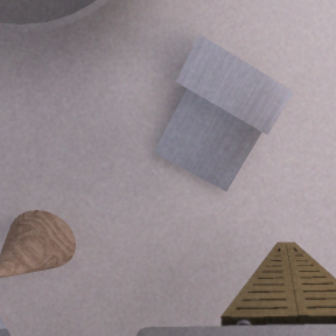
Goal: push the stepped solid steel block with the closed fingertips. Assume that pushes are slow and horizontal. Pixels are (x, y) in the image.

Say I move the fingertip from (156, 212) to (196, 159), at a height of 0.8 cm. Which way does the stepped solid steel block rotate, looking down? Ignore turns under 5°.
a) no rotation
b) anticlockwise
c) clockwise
a
